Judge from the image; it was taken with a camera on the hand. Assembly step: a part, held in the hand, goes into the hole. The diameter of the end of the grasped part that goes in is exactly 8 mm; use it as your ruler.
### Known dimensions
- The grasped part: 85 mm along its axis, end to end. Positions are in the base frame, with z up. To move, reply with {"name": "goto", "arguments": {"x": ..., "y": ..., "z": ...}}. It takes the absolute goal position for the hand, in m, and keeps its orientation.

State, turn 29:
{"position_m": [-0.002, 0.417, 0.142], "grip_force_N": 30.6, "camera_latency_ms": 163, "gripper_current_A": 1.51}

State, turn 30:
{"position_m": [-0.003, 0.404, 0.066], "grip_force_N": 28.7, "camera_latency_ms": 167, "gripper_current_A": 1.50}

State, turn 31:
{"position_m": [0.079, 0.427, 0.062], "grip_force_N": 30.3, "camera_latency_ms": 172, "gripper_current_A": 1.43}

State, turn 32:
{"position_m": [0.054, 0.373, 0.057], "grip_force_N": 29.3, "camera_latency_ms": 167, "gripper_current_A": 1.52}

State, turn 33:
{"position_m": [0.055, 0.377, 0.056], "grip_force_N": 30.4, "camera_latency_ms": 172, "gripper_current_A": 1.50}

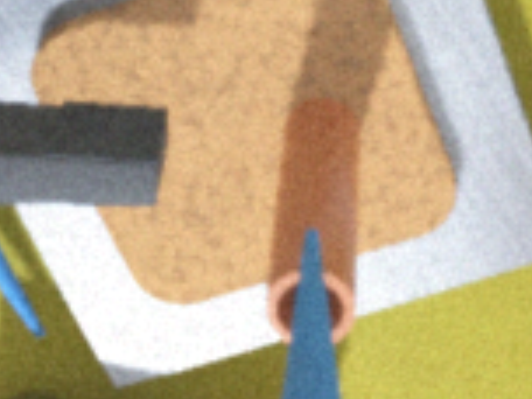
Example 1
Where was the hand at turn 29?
[-0.002, 0.417, 0.142]

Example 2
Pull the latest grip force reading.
30.4 N

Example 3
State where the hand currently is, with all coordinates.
[0.055, 0.377, 0.056]

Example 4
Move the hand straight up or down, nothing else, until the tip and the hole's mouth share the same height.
{"name": "goto", "arguments": {"x": 0.055, "y": 0.377, "z": 0.049}}
